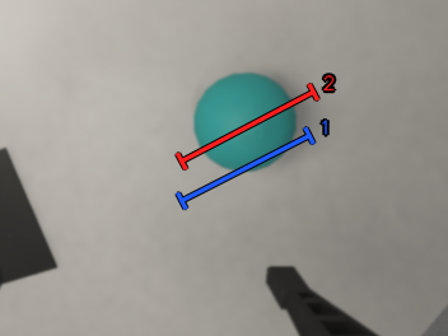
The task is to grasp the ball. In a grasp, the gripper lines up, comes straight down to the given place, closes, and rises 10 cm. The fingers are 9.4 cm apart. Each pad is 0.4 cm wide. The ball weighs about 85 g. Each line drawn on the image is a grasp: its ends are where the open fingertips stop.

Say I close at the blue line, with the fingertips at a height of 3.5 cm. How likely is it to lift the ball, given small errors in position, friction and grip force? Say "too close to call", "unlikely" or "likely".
unlikely
